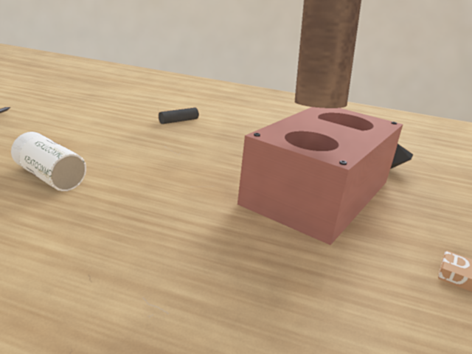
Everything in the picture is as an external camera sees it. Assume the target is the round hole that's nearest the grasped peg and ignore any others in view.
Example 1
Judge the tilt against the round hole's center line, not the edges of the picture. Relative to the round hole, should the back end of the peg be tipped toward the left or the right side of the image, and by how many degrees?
Toward the right side, 4 degrees

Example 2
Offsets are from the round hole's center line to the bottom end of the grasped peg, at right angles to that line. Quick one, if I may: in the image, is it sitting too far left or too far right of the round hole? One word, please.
right

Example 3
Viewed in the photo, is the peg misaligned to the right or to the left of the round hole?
Right

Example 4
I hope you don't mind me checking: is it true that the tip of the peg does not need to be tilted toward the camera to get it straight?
Yes

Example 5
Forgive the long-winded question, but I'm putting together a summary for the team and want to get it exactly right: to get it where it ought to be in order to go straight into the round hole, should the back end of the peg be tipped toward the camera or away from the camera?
Toward
